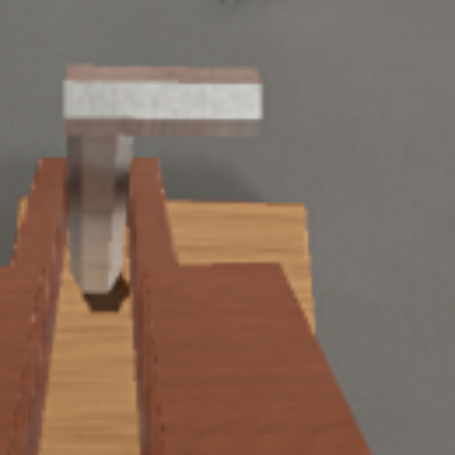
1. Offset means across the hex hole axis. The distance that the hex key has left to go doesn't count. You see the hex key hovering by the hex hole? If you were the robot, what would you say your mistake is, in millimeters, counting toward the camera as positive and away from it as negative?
+2 mm
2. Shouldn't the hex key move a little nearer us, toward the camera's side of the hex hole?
No
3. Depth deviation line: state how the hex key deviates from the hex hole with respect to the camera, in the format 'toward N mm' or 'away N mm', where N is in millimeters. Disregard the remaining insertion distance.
toward 2 mm
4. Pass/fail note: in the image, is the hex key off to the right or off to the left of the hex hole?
Off to the left
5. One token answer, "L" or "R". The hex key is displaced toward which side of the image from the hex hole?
L
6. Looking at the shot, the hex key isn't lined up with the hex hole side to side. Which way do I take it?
Right
